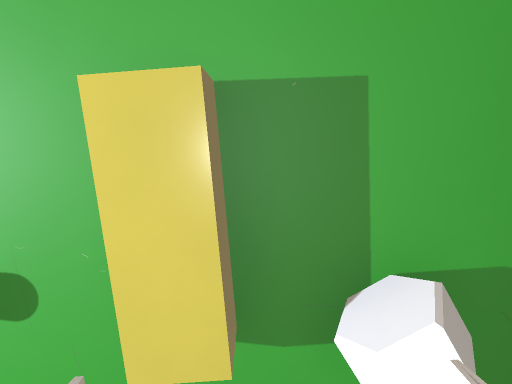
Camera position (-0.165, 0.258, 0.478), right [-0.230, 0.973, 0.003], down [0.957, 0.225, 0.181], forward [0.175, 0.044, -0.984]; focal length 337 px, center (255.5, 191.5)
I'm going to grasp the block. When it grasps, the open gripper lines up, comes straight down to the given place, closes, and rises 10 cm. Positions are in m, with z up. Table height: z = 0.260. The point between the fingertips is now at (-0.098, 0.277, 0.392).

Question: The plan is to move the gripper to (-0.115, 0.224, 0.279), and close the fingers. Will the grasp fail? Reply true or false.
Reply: false

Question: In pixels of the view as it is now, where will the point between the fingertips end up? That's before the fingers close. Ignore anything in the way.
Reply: (181, 199)
